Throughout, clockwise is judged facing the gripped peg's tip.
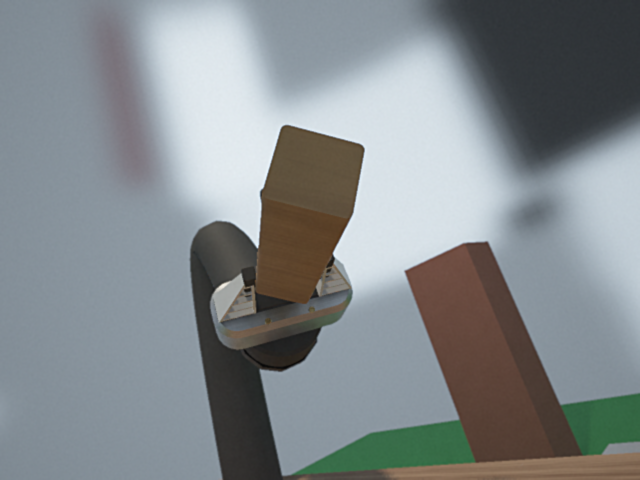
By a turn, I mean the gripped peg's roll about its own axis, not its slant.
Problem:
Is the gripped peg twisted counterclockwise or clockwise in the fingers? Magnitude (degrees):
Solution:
28° clockwise
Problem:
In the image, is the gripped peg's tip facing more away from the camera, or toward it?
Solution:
toward
